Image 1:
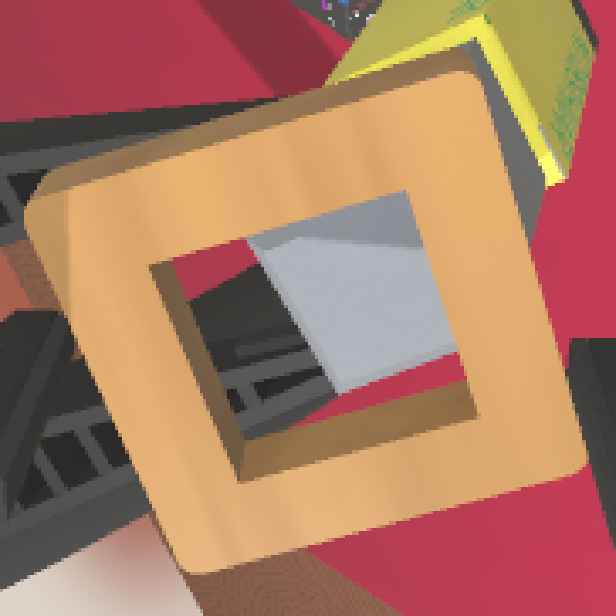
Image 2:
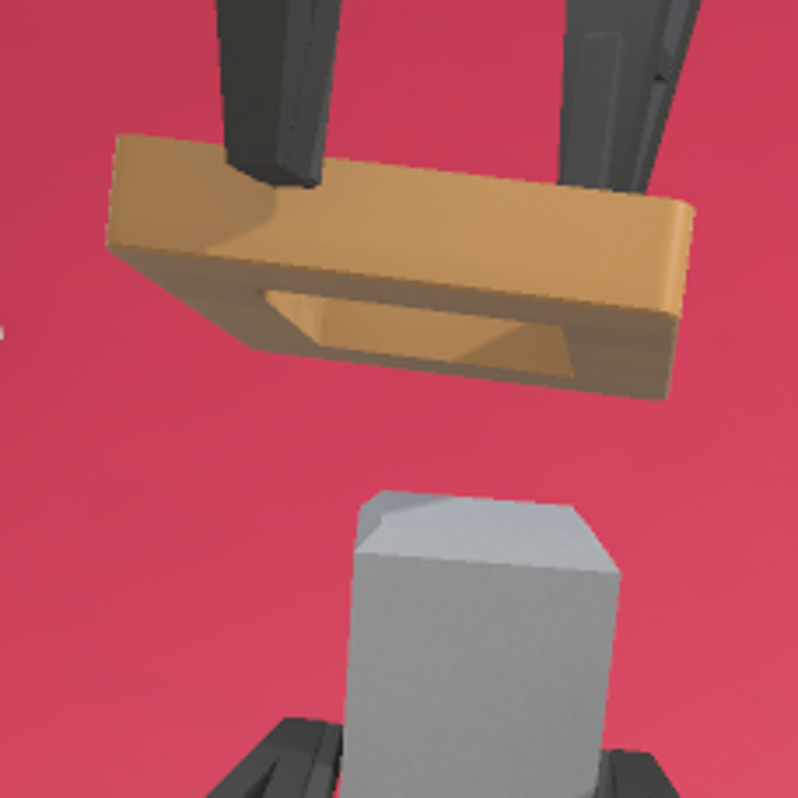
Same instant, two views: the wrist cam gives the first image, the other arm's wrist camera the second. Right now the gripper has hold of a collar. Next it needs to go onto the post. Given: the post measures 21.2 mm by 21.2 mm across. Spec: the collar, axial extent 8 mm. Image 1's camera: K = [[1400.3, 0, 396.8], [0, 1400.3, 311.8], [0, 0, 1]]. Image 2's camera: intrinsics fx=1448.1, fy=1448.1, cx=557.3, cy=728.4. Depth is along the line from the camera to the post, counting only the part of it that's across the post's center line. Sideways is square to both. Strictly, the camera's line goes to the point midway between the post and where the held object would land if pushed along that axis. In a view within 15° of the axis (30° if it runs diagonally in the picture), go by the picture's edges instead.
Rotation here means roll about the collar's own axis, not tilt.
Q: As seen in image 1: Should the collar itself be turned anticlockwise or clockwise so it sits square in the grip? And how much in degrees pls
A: 21° clockwise

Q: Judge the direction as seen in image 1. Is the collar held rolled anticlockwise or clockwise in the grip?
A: anticlockwise

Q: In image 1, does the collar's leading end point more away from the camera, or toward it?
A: away

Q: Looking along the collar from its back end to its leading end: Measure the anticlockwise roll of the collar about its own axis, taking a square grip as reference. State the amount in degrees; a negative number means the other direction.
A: 21
